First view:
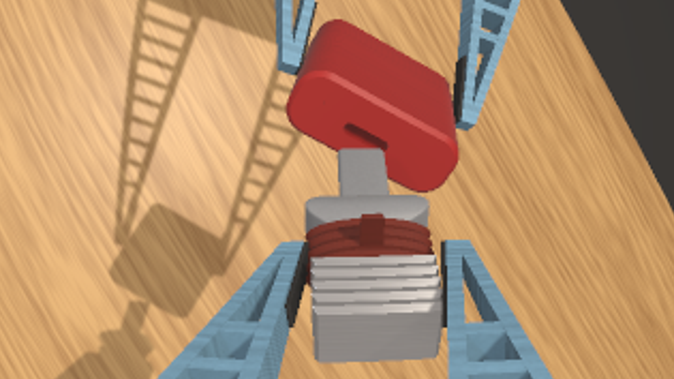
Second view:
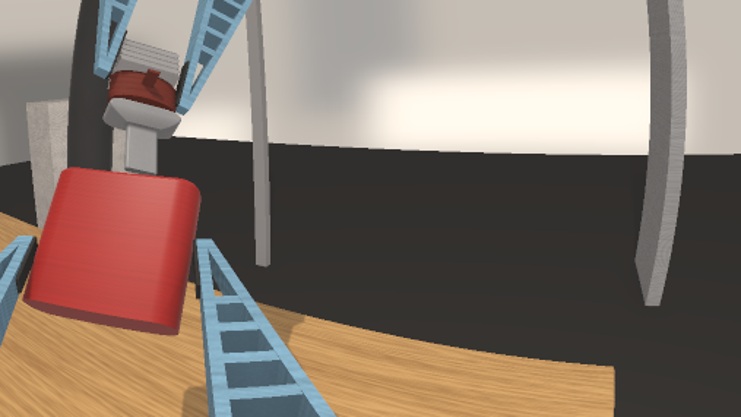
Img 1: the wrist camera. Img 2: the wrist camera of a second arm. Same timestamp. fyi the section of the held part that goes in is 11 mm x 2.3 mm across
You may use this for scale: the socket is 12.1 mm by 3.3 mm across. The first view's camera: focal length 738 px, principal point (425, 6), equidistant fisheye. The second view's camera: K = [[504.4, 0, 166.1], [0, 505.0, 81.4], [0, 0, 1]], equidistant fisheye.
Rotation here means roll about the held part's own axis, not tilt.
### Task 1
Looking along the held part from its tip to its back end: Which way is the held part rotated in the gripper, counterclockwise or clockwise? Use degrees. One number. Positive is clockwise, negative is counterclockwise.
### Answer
-7
